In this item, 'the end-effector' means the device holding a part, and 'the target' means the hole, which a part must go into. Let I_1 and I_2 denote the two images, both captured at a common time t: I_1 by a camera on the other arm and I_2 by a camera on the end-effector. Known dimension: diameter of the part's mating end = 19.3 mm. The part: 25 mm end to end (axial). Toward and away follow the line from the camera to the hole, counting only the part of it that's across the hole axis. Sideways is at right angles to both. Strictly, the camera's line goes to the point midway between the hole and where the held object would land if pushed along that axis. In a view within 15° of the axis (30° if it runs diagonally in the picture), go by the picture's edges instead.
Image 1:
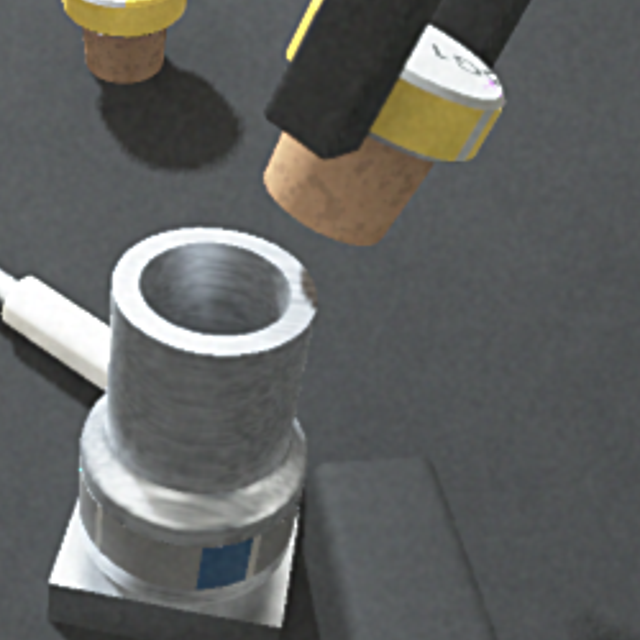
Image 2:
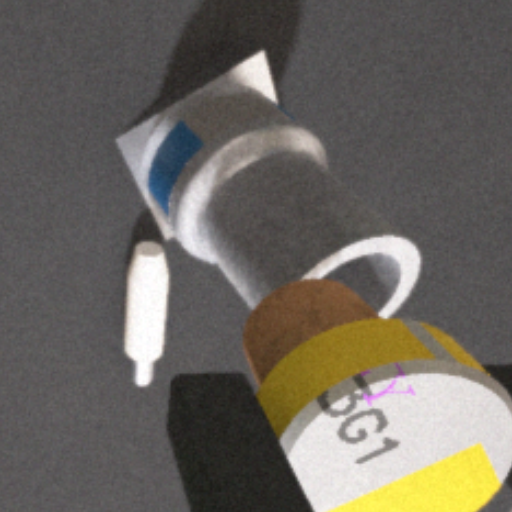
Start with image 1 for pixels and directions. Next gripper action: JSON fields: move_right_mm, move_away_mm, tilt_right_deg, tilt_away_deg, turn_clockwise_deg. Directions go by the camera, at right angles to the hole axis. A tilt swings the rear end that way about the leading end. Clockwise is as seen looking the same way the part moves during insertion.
{"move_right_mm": -12.4, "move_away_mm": -10.7, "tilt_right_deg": -18, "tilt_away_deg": -6, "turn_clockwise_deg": 0}
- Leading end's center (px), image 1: [324, 203]
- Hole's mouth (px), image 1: [215, 286]
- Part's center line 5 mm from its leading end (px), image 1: [342, 173]
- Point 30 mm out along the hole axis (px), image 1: [240, 76]
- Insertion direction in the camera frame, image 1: [-0.06, 0.85, 0.53]
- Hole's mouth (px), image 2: [347, 299]
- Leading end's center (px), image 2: [304, 331]
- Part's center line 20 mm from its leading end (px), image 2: [375, 434]
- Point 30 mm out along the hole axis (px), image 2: [499, 463]
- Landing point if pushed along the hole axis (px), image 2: [272, 293]
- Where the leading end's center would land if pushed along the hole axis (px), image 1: [315, 253]
